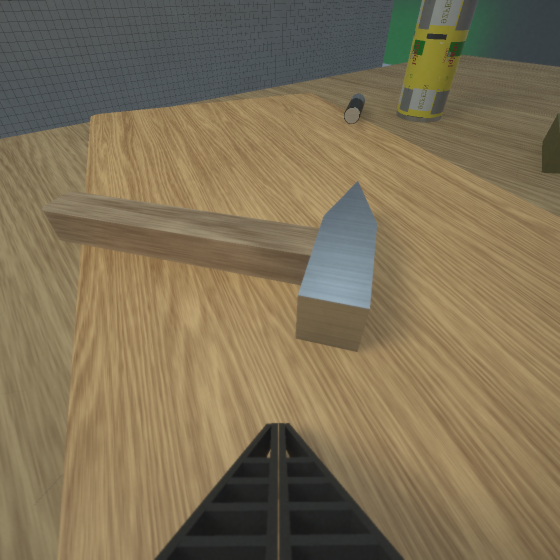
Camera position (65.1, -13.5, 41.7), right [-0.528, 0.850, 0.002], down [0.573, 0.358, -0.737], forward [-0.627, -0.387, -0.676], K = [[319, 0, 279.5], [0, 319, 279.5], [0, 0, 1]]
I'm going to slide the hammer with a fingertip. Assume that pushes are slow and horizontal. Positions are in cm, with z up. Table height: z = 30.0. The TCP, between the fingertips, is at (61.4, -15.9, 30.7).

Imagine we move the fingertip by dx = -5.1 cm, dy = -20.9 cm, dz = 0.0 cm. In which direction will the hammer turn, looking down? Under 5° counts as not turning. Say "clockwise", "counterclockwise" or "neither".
clockwise
